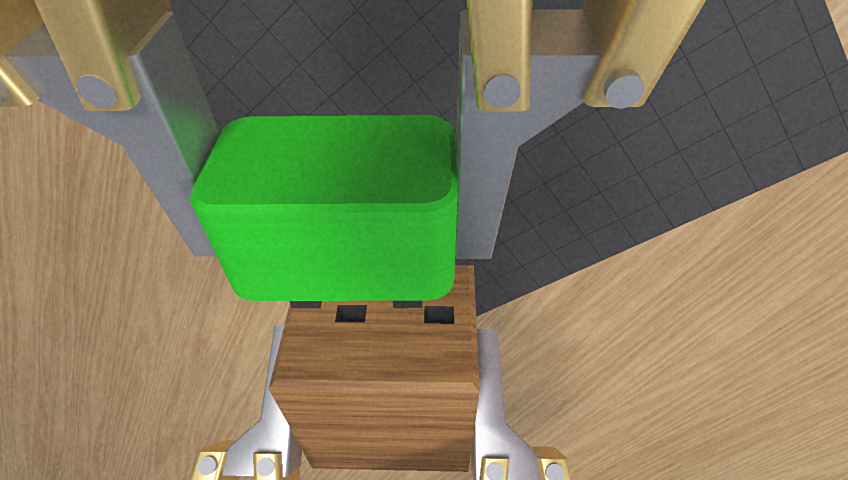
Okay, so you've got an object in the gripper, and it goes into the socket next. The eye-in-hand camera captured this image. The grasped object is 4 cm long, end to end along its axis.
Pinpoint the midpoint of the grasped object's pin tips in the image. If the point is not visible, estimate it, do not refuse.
(358, 302)
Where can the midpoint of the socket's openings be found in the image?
(395, 314)
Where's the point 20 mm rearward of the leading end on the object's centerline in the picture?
(346, 239)
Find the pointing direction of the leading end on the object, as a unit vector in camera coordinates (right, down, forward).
[0.01, 0.68, 0.74]
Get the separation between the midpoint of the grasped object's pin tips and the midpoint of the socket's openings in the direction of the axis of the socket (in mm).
14.7
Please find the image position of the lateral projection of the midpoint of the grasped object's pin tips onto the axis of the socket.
(391, 278)
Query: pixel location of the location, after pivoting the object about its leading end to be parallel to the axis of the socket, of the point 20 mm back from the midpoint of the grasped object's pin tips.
(346, 241)
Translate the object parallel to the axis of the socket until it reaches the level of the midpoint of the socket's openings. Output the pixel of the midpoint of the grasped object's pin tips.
(365, 337)
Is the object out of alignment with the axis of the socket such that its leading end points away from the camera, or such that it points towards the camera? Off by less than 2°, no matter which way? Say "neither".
neither
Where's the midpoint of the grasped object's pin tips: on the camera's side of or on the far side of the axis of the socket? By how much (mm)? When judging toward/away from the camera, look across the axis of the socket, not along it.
5.2 mm to the camera's side
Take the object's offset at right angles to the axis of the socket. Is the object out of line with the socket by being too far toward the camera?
Yes
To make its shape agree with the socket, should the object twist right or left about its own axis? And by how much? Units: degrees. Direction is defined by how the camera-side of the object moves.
1° left
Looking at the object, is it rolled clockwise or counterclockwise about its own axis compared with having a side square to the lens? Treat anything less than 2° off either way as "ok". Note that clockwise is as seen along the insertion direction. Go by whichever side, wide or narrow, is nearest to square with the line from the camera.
clockwise
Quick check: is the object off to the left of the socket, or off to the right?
It's off to the left.
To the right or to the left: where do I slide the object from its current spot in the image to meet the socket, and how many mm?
To the right, 8.0 mm
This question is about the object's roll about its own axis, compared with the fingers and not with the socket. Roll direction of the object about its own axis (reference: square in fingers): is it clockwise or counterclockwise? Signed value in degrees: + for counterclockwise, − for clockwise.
1
